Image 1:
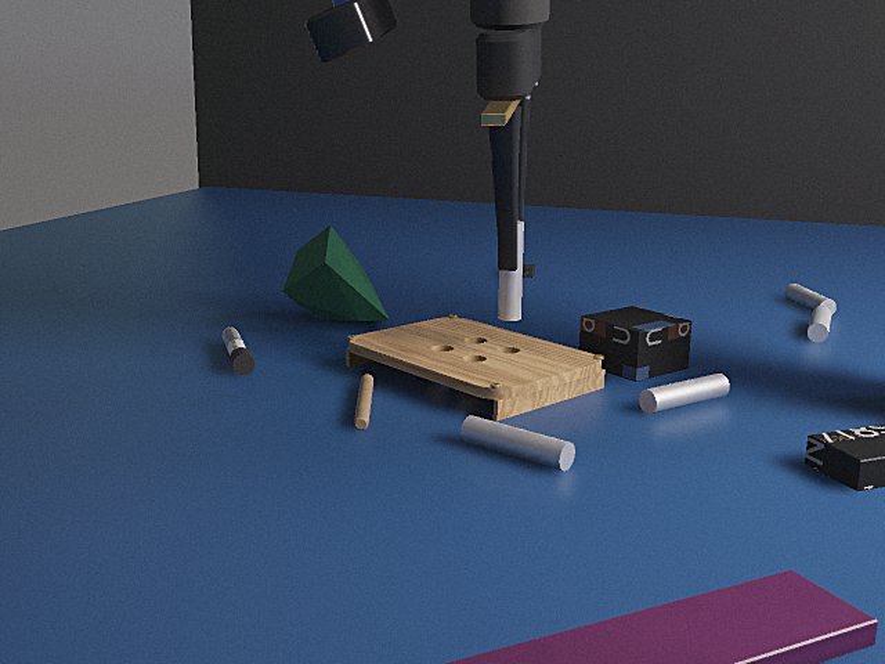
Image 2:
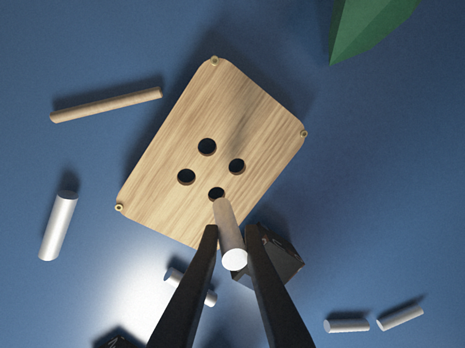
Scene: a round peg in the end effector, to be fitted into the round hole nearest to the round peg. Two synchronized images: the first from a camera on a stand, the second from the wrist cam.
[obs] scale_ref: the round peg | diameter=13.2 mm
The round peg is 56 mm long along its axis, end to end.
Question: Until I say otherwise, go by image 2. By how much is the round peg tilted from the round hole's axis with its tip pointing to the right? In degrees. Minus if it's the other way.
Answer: 1
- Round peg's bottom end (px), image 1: [509, 318]
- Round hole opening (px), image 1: [508, 350]
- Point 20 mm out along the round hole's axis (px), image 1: [509, 316]
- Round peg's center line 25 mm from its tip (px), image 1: [510, 275]
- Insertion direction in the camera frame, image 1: [-0.02, 0.97, 0.26]
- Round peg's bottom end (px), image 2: [221, 205]
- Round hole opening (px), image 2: [216, 194]
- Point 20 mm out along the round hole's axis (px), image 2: [220, 207]
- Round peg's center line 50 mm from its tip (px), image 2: [233, 252]
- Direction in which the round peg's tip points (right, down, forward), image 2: [-0.17, -0.35, 0.92]
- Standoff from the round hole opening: 18.8 mm
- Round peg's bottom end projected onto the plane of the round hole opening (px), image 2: [218, 194]
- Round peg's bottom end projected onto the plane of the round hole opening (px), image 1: [508, 349]
